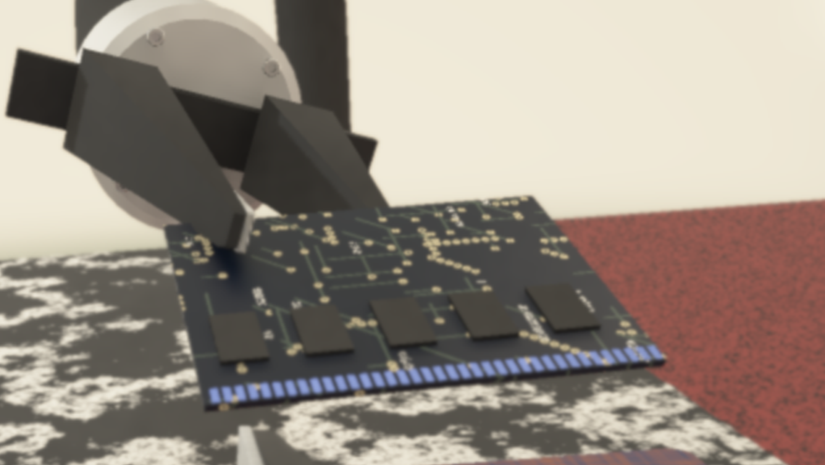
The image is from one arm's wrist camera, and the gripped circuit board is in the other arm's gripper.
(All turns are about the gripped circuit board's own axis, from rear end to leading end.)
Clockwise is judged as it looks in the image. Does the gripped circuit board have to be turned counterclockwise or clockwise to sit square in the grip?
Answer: Clockwise
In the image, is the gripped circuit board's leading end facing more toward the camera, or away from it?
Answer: Toward
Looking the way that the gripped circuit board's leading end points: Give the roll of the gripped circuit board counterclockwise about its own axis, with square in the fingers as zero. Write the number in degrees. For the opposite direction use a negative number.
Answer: -18
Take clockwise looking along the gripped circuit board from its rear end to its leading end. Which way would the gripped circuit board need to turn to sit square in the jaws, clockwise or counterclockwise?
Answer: Counterclockwise
